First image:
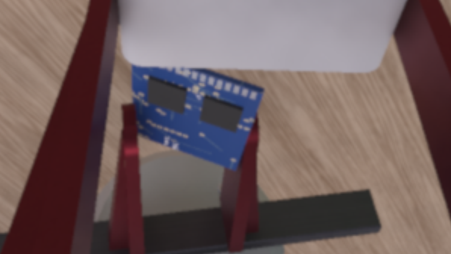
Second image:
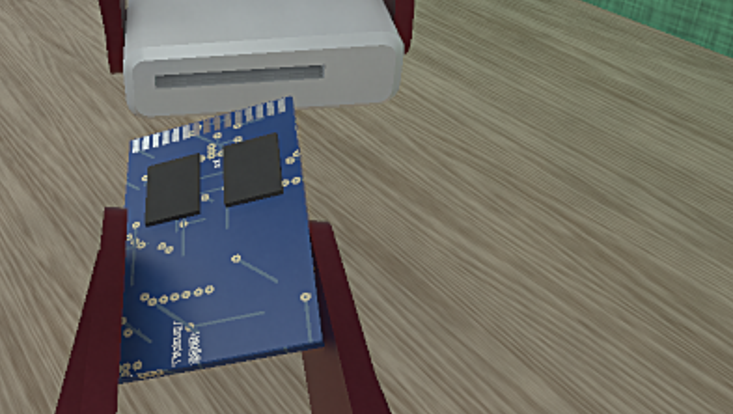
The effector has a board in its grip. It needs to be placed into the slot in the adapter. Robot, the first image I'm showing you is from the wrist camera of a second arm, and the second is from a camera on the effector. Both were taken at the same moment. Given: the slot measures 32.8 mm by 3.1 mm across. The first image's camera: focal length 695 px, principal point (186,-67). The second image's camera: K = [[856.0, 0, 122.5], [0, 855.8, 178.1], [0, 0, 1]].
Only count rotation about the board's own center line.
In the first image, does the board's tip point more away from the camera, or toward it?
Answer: toward
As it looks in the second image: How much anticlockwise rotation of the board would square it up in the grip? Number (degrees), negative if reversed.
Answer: -26
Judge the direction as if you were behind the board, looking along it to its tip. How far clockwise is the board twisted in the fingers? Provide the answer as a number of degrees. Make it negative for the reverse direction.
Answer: -26
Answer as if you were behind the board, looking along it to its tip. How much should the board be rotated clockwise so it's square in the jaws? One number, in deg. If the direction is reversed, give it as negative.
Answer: 26
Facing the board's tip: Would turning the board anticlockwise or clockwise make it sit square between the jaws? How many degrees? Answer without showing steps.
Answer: anticlockwise, 26°
